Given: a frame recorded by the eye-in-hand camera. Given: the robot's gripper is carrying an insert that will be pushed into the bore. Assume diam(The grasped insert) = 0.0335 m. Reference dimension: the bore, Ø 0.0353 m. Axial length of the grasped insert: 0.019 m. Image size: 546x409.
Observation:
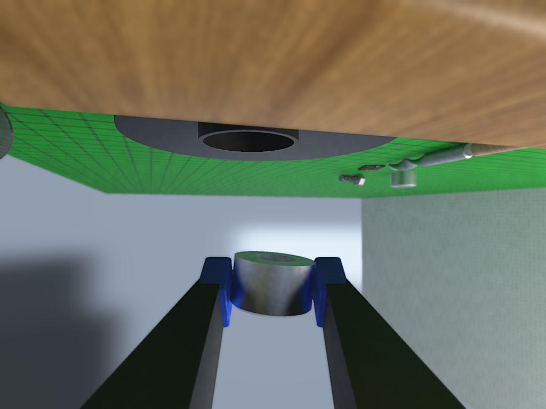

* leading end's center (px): [275, 257]
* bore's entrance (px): [249, 143]
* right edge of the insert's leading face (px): [315, 261]
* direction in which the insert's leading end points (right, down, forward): [0.10, -0.99, 0.02]
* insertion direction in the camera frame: [0.00, -1.00, 0.02]
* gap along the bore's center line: 46 mm
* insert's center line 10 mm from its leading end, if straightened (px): [275, 282]
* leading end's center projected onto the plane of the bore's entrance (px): [275, 146]
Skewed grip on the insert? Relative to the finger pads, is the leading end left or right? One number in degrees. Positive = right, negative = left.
5.8
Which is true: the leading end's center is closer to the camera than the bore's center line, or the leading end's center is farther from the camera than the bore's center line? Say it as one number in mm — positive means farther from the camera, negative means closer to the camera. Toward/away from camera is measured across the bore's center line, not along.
6
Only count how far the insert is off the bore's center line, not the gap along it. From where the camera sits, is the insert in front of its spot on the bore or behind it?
behind
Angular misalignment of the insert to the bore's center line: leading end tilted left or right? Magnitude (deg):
5.8° right
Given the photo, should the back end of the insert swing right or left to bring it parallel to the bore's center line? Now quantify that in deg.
5.8° right
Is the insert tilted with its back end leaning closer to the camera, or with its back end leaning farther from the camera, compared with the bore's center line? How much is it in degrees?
0.5° farther
